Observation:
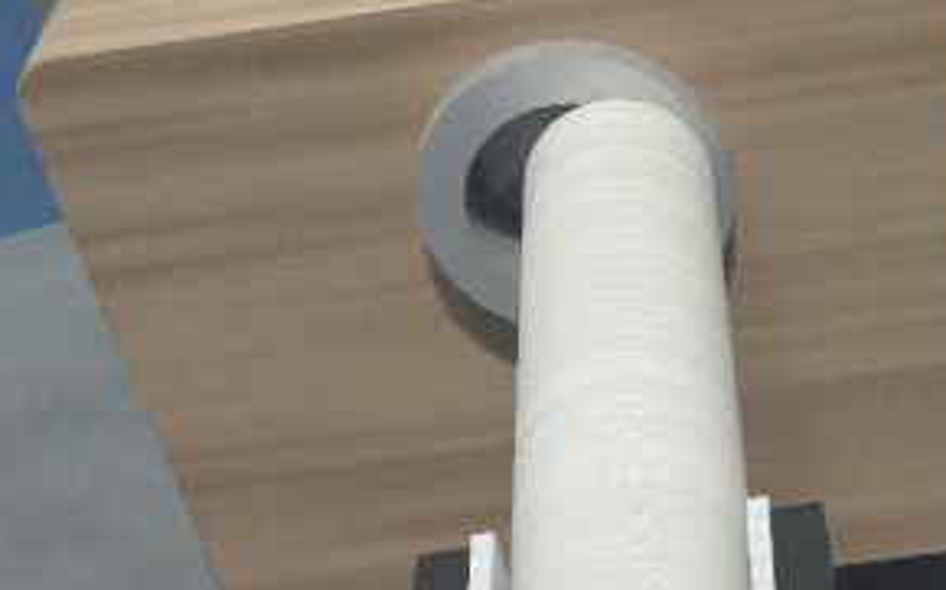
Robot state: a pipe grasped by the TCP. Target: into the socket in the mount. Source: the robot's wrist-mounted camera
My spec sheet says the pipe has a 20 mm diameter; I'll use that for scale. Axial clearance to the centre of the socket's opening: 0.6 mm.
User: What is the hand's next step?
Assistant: Move the pipe 4.6 mm to the left and 2.6 mm away from the viewer. Then push it straight in.
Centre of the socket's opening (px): [574, 202]
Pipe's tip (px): [619, 186]
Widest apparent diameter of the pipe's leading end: 189 px
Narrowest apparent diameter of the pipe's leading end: 168 px
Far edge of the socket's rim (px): [572, 294]
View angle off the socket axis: 31.0°
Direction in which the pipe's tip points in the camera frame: [-0.08, -0.65, 0.76]
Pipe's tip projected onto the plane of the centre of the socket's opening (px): [619, 184]
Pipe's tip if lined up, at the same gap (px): [574, 205]
